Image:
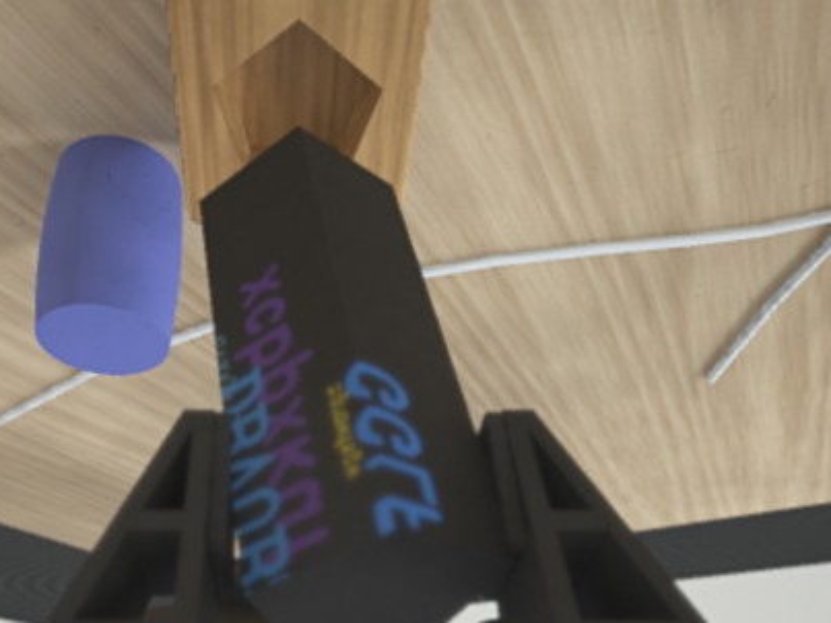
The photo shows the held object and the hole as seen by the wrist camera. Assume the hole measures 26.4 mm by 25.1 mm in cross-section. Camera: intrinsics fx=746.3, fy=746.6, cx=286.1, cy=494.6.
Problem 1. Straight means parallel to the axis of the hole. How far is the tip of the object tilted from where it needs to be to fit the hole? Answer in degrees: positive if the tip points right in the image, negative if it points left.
-7°
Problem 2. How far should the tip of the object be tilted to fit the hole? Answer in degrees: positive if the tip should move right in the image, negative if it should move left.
+7°
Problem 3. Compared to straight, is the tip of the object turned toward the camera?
Yes
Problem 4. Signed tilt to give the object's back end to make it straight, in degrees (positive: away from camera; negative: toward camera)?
-6°
